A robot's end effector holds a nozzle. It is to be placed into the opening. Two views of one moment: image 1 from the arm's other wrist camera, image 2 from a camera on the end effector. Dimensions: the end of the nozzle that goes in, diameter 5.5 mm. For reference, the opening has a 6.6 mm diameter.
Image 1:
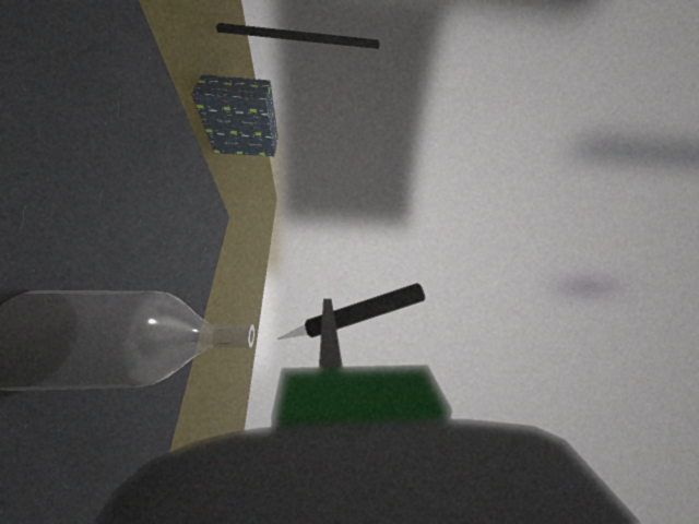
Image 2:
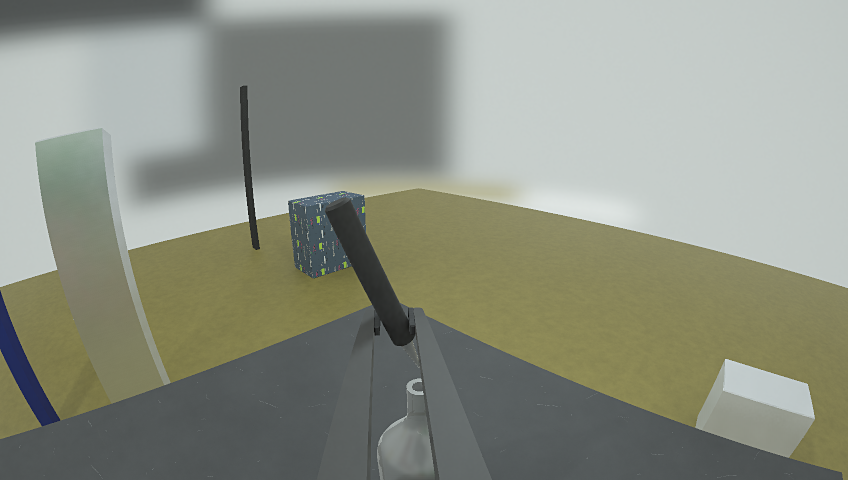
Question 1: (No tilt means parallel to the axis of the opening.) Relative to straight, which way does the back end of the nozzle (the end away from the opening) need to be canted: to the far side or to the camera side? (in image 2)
Far side

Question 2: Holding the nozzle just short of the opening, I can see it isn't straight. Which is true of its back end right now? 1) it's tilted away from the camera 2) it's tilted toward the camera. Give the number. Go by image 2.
2

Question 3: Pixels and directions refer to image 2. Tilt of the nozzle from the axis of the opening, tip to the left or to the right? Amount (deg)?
21.4 degrees right

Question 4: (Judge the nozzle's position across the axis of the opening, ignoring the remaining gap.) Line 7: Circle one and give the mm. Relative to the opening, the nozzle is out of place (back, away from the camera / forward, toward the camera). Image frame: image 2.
Forward, toward the camera, 3 mm
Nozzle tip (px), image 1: x=278, y=338
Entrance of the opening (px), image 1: x=251, y=336
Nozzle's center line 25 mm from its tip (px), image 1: x=324, y=323
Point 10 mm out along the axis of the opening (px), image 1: x=271, y=335
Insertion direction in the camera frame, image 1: [-0.99, -0.02, -0.10]
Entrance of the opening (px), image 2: x=419, y=386
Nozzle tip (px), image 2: x=419, y=367
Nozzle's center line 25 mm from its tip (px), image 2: x=395, y=322
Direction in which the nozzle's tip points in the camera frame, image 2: [0.36, 0.86, 0.35]
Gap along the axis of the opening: 14 mm
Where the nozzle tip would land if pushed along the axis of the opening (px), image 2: x=419, y=391
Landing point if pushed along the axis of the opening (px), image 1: x=250, y=339
